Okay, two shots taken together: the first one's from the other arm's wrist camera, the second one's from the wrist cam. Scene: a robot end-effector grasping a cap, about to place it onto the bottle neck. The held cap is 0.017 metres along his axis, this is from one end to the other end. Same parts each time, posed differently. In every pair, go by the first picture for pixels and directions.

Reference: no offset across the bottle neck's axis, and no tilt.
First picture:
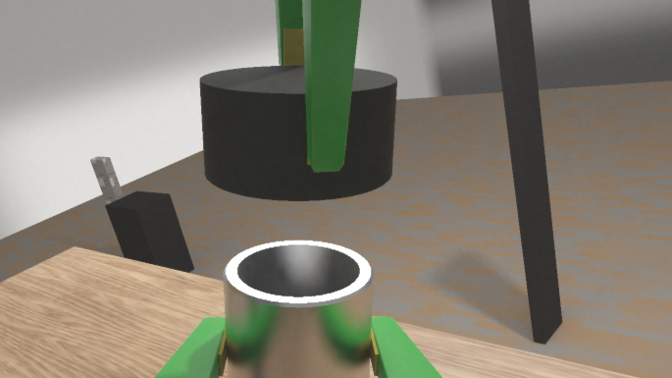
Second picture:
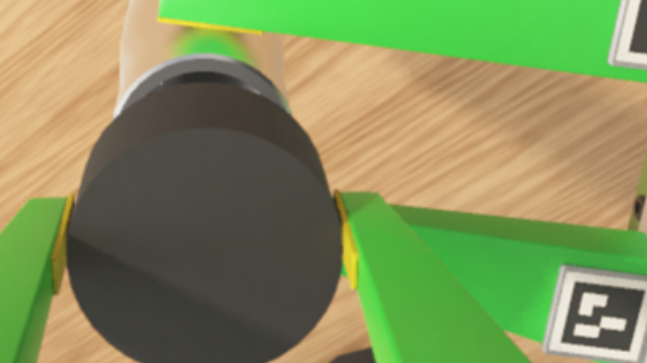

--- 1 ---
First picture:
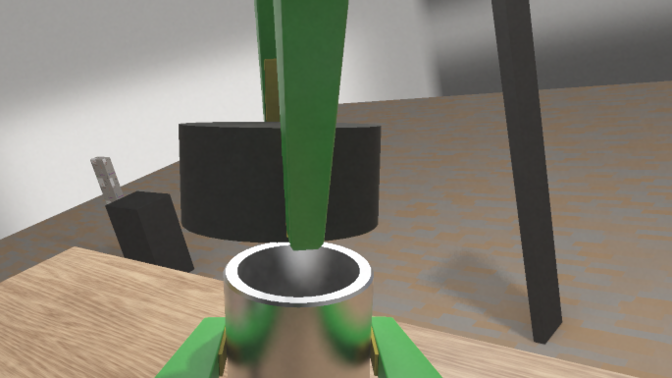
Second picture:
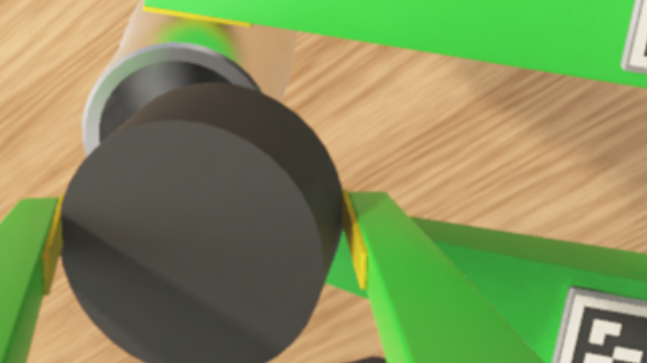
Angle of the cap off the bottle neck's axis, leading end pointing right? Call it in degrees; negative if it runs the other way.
-1
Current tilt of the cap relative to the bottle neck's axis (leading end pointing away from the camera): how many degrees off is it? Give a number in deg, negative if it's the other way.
-10
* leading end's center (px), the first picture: (280, 222)
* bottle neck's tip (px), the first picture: (298, 268)
